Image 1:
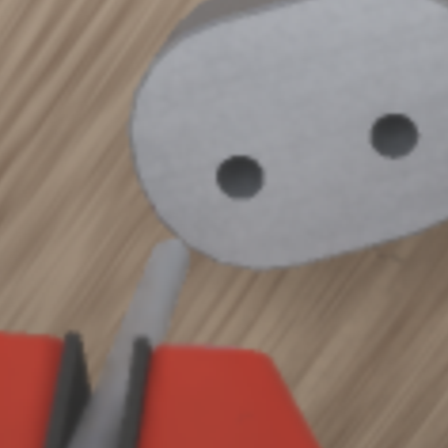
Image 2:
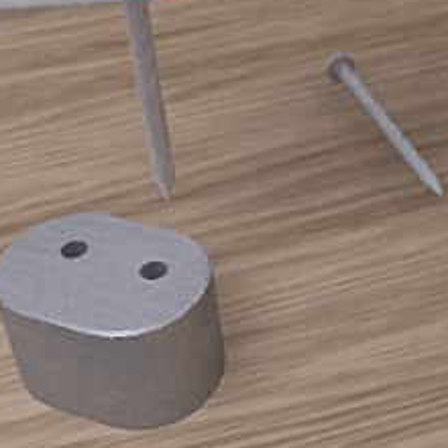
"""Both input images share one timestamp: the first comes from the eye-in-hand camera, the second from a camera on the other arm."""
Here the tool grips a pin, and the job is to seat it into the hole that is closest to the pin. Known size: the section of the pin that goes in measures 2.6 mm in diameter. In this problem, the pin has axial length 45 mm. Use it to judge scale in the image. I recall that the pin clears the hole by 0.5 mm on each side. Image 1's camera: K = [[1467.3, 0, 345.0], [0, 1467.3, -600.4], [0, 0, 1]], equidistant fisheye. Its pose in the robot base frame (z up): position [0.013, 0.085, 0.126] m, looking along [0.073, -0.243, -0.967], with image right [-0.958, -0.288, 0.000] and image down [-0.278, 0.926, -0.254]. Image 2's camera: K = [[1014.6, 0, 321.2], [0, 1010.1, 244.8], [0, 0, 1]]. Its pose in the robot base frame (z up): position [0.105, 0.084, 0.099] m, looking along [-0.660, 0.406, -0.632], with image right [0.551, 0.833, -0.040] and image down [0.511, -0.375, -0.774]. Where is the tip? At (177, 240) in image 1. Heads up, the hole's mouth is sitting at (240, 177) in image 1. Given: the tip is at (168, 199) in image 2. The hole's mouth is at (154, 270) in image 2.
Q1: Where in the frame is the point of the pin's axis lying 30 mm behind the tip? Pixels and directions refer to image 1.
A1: (109, 421)

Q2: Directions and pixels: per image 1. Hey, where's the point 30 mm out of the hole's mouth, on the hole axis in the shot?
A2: (202, 316)

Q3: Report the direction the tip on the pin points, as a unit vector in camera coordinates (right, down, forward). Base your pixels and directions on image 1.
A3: [0.00, 0.25, 0.97]

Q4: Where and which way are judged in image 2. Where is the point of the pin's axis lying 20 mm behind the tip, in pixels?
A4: (142, 46)

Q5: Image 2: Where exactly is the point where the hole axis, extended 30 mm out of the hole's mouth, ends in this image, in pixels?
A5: (113, 56)

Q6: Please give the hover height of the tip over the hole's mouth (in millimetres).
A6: 12 mm

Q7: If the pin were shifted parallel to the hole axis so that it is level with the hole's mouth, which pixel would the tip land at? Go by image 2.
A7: (181, 275)

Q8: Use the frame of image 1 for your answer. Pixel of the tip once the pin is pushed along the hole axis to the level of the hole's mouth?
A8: (194, 194)

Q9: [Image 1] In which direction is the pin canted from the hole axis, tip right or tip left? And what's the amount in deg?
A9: 0.0°

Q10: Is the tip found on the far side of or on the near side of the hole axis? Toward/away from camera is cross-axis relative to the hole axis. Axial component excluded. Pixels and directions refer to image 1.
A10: Far side

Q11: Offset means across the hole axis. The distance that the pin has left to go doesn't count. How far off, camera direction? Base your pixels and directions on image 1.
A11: 2 mm too far from the camera.
